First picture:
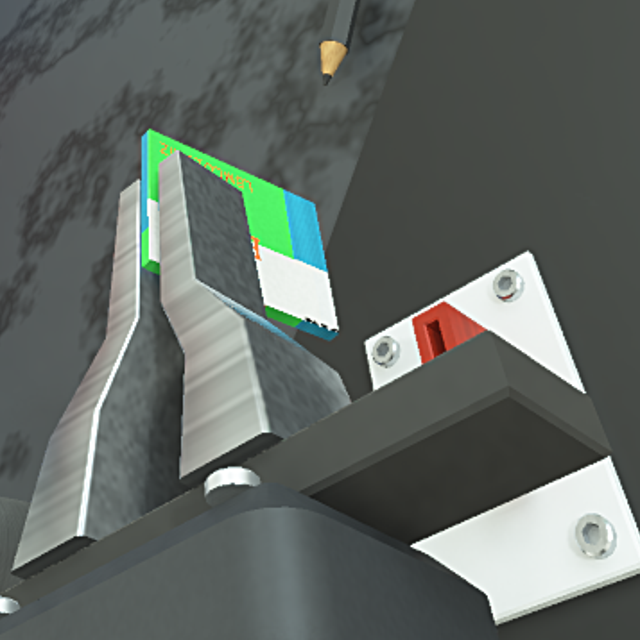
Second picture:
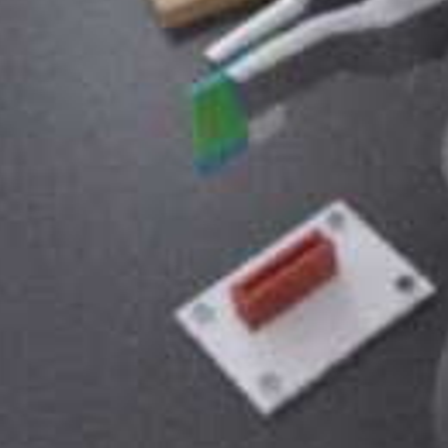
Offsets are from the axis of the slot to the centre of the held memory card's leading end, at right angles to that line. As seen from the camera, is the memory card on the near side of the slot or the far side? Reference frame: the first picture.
near
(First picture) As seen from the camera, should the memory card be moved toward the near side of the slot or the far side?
far
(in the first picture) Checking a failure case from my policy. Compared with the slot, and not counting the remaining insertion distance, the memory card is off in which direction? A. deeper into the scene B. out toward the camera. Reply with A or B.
B
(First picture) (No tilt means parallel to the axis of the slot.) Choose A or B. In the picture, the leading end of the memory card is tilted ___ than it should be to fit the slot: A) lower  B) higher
B
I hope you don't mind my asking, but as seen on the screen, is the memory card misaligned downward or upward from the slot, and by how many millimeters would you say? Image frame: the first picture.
Upward, 5.0 mm
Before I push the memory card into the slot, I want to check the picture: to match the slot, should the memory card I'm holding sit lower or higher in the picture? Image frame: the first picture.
lower
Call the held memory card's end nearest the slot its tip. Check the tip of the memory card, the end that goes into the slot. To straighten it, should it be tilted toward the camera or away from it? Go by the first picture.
Away from it
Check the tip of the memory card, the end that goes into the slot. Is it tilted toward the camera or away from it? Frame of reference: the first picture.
Toward the camera
